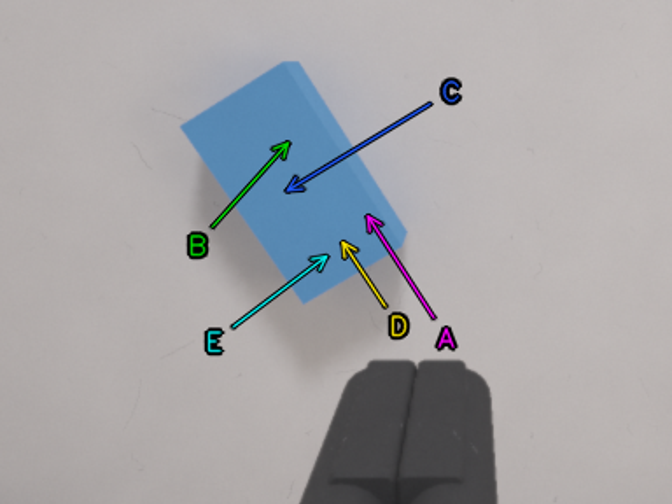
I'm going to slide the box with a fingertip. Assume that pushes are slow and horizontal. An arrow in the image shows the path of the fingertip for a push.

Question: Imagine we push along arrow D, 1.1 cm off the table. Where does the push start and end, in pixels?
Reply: From [385, 306] to [342, 242]

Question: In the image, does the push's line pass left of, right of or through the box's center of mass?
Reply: Through it

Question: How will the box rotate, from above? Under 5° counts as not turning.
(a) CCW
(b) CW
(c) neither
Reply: c
